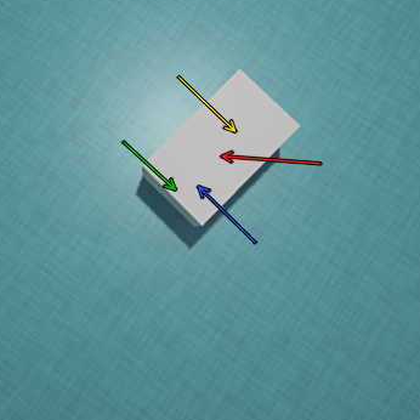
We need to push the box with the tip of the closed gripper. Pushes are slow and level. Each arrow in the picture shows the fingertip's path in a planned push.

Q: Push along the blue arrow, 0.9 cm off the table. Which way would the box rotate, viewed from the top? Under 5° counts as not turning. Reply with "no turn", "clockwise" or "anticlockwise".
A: clockwise
